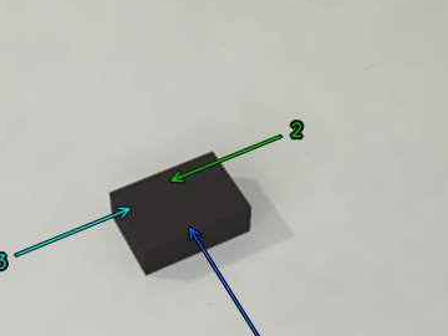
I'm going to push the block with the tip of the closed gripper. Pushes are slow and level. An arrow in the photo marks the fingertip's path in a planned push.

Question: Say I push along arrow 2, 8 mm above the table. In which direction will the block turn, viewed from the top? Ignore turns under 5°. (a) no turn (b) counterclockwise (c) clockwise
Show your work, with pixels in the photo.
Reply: The push goes from [280, 136] to [171, 180].
In the photo, it goes mostly left.
The center of mass is at [180, 211].
The push's line passes above the center of mass.
Pushing left, above the center of mass, turns it counterclockwise.
Answer: b
